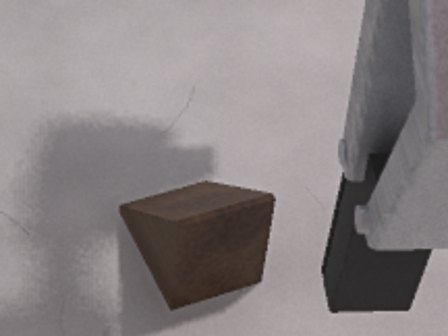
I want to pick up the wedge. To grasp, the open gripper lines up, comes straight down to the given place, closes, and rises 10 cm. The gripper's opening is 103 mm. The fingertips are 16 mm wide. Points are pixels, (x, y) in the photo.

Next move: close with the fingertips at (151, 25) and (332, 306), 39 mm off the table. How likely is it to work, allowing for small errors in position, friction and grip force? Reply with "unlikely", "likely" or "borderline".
unlikely
